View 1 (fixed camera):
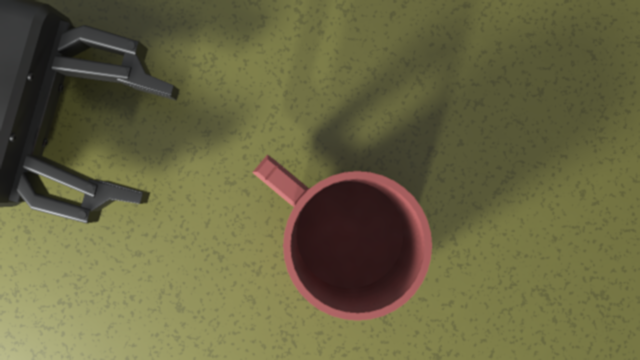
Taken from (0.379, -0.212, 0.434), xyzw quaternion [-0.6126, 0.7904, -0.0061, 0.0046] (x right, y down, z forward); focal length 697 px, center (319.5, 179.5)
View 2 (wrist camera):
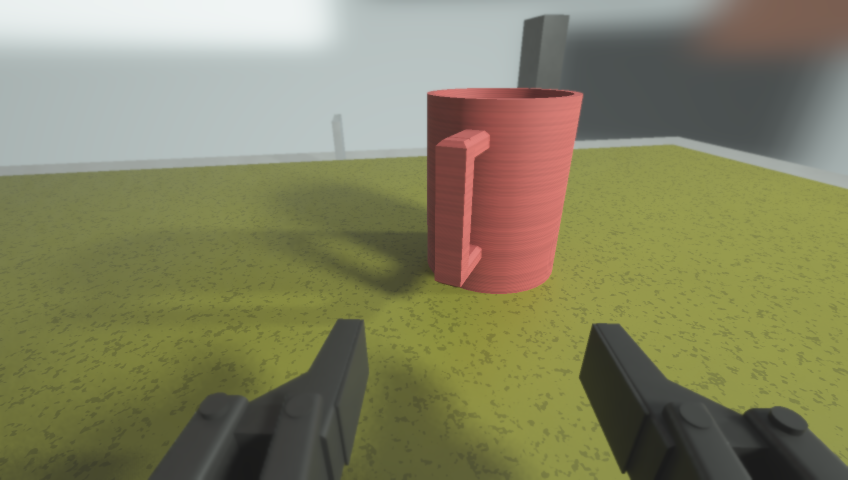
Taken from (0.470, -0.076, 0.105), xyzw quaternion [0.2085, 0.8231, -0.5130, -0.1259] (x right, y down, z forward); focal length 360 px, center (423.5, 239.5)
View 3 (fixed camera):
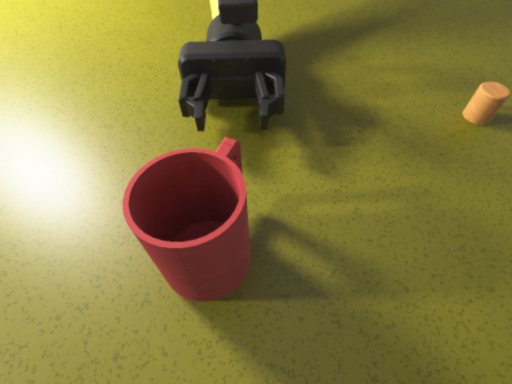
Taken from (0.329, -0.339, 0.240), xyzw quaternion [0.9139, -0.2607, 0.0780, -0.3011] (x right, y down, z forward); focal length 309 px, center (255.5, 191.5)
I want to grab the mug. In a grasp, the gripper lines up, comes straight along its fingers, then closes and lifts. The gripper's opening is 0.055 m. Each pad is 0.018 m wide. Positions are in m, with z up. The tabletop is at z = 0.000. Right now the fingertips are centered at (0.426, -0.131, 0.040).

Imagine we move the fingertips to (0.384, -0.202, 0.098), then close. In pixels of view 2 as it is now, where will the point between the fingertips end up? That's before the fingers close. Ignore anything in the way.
(465, 81)

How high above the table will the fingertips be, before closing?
0.098 m

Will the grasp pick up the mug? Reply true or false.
false

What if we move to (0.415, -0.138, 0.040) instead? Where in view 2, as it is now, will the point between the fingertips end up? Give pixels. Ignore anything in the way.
(491, 319)

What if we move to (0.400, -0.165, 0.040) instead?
(479, 264)

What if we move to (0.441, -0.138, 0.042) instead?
(409, 346)

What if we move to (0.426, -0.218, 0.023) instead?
(363, 259)
